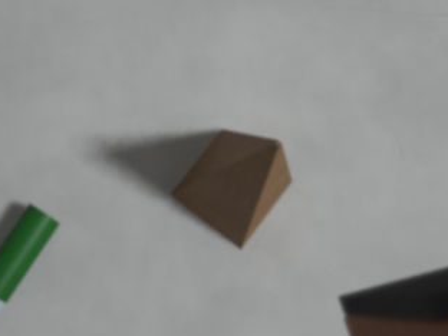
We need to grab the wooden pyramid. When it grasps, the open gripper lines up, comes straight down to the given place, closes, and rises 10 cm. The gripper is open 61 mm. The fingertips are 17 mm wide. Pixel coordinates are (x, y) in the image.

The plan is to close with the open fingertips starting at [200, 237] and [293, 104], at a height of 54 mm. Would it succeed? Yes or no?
Yes
